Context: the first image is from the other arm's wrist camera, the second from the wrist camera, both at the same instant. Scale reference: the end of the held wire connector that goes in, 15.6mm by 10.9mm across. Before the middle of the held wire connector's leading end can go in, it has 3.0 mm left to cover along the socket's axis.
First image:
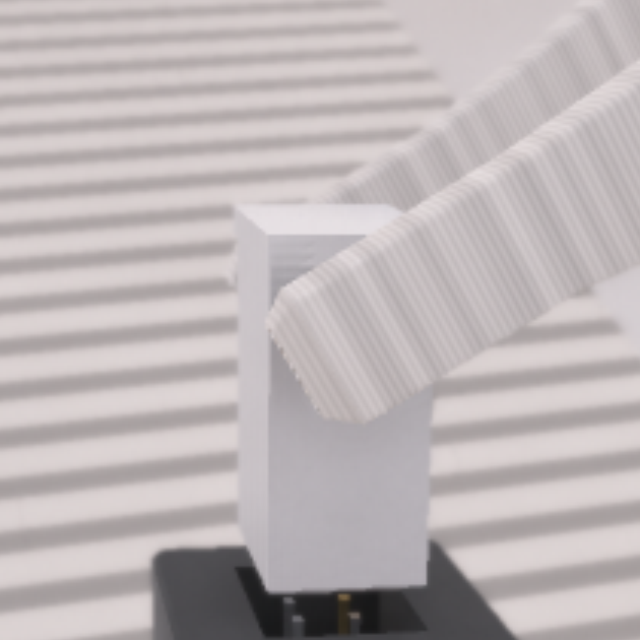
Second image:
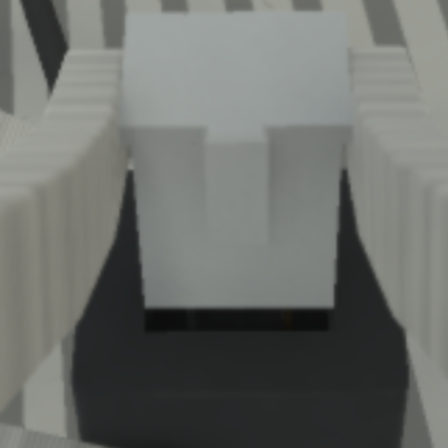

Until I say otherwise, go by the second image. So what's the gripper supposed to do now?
It's lined up and straight, so push it straight in.
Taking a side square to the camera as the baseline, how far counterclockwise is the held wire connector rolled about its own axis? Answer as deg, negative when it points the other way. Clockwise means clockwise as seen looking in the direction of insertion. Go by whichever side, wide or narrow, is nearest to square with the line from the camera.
-1
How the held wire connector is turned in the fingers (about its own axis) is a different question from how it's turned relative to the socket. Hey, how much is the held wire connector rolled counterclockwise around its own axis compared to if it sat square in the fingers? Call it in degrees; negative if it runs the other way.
0
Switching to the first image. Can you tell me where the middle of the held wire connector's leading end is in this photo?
[327, 558]
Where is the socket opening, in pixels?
[326, 597]
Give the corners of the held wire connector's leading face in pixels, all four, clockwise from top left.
[237, 530], [379, 525], [426, 589], [267, 596]
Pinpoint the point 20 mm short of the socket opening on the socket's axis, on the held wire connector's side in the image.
[331, 322]
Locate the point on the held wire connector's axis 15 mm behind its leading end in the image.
[330, 351]
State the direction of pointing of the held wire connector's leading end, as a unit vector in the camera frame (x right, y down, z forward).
[-0.02, 0.96, 0.29]
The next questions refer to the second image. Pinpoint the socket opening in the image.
[239, 274]
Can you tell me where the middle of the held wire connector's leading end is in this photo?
[238, 254]
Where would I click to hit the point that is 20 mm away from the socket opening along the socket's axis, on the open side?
[236, 126]
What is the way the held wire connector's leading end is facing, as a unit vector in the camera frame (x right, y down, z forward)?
[0.02, 0.74, 0.68]
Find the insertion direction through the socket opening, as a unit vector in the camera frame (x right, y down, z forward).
[0.02, 0.74, 0.68]
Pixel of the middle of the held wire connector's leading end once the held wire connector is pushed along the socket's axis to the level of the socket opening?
[239, 274]
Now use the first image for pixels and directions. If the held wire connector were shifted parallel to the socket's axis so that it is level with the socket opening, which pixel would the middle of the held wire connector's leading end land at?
[326, 597]
